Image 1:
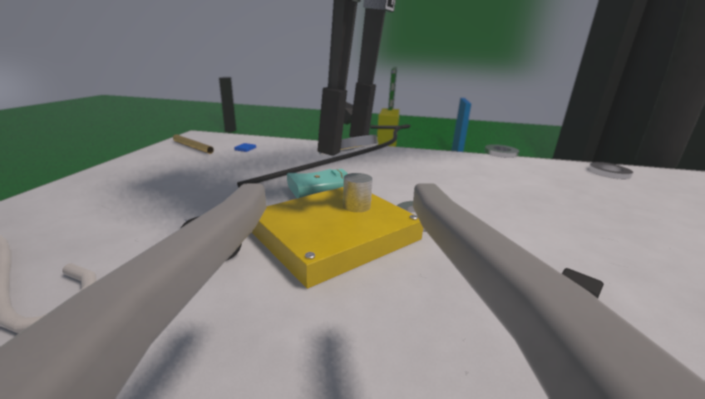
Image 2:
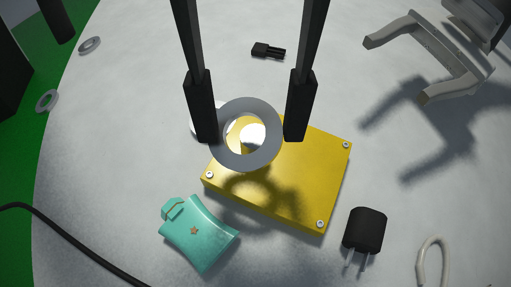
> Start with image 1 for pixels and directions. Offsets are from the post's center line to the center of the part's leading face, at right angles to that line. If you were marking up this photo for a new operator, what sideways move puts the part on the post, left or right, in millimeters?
Right, 7.8 mm
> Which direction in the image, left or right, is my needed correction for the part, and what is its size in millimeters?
Right, 7.8 mm
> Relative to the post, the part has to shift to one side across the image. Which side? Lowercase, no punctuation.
right
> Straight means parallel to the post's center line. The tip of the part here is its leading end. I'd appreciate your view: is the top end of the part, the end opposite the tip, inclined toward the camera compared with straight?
No
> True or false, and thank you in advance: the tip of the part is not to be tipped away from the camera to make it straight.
False
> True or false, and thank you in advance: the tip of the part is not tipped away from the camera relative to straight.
True
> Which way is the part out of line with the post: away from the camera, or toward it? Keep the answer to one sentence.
It is out of line away from the camera.
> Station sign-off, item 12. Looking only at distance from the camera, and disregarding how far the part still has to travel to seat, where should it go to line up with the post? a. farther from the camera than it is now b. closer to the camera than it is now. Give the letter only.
b
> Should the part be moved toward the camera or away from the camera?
toward the camera
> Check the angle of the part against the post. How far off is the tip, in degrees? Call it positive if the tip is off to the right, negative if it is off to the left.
+12°
